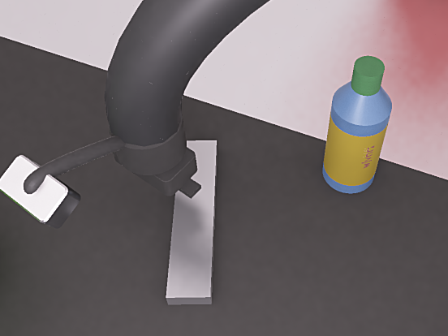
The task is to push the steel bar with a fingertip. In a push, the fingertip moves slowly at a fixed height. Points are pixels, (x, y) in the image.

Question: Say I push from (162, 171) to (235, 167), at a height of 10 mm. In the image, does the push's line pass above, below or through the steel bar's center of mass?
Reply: Above it

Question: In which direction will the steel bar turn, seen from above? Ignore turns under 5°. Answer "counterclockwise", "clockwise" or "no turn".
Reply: clockwise
